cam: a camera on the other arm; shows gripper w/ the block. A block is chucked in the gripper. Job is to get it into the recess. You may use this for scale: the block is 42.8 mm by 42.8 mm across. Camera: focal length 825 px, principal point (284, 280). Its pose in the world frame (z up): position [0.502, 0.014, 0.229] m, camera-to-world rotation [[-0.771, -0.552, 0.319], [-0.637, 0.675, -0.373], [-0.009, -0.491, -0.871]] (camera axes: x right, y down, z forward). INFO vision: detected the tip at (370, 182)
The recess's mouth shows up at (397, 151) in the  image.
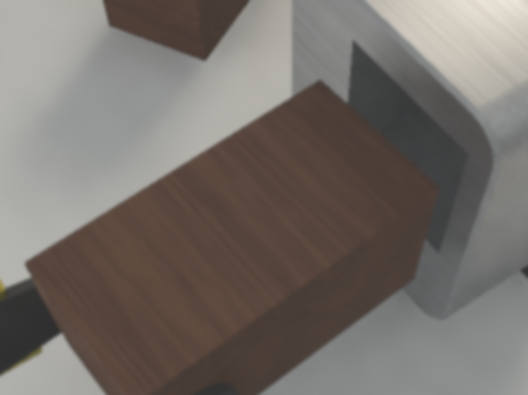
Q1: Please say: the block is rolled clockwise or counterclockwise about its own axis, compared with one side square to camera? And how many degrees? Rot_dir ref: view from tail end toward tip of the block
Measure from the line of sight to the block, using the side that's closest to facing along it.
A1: 26° counterclockwise

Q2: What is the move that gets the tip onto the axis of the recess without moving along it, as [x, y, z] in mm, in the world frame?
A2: [0.7, -0.2, 6.1]

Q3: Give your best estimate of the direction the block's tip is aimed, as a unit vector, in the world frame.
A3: [-0.20, -0.98, 0.00]

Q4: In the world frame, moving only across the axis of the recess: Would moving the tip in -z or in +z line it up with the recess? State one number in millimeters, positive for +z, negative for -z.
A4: 6.1

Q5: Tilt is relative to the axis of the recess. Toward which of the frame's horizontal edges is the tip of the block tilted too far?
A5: Toward the top edge

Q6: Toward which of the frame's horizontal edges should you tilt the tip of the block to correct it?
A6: Toward the bottom edge

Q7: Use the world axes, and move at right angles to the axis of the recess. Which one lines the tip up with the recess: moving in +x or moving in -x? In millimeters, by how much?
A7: 0.7 mm +x

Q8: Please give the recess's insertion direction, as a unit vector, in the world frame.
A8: [-0.28, -0.96, 0.00]

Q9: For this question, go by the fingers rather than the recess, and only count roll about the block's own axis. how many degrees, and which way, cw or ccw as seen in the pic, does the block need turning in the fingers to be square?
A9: 6° ccw

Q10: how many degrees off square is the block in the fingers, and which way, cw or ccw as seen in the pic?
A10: 6° cw

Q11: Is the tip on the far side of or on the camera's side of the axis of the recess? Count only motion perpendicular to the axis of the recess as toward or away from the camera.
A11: far side

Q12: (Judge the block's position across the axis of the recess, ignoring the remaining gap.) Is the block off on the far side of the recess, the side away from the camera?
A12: Yes

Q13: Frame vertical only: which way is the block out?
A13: Toward the bottom

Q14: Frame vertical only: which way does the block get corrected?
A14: Toward the top

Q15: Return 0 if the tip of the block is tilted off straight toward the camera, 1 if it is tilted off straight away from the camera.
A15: 1

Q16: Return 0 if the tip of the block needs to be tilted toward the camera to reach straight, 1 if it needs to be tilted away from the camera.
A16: 0

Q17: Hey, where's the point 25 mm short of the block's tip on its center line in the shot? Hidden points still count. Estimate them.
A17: (297, 233)

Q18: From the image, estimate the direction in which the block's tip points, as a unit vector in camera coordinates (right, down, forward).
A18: [0.78, -0.55, 0.30]

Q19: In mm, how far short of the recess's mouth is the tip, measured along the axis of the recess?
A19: 8.7 mm

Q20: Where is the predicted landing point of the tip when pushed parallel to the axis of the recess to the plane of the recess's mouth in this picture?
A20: (397, 167)
